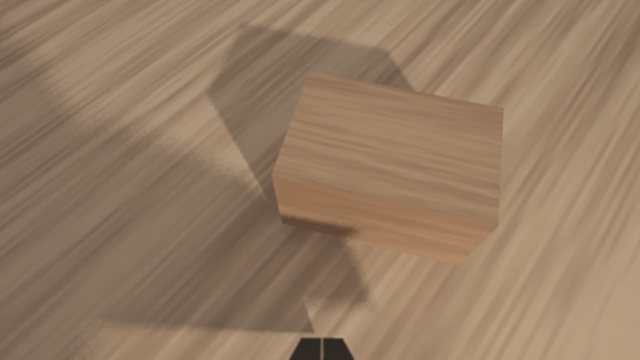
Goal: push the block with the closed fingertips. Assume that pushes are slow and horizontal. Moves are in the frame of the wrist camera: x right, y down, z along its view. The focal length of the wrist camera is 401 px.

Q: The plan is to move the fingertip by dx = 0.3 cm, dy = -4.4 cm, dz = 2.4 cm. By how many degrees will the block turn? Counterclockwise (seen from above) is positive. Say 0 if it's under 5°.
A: -18
